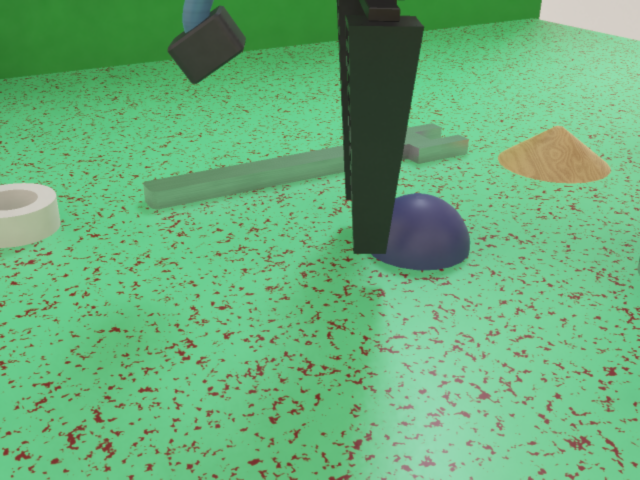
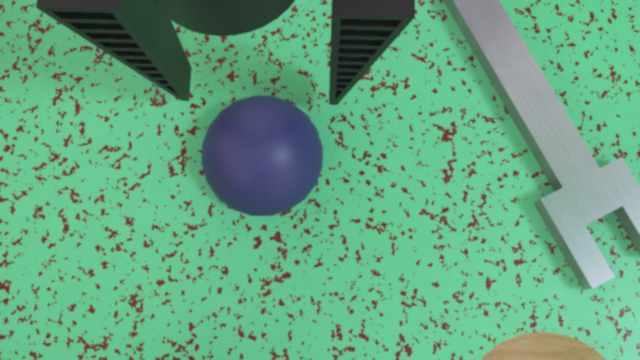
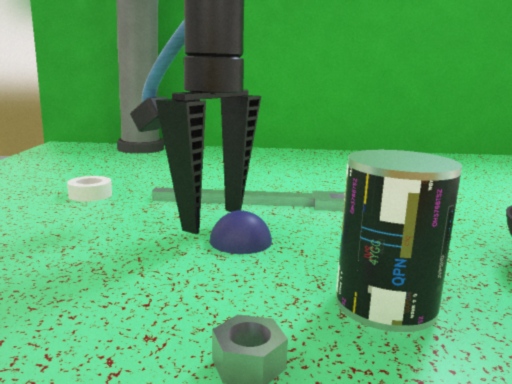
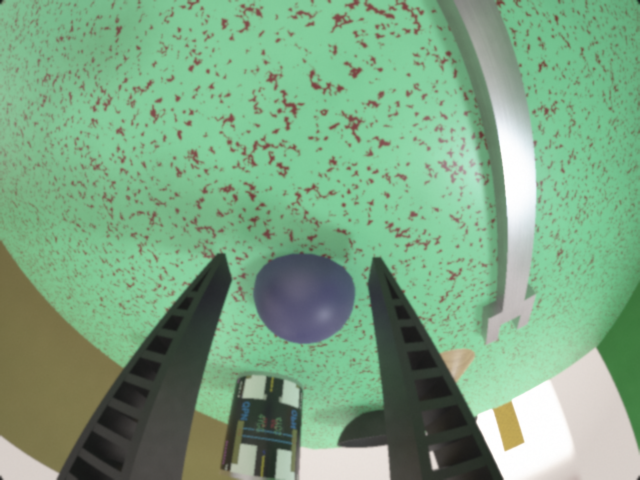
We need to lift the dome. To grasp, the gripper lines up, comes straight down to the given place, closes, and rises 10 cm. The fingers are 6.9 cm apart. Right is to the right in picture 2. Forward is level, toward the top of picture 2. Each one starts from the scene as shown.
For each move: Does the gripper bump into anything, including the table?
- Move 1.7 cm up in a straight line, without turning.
No.
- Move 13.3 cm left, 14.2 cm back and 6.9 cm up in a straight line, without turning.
Yes.
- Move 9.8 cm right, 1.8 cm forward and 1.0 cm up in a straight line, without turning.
No.
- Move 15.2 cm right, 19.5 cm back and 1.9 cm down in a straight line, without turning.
Yes.
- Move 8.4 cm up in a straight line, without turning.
No.
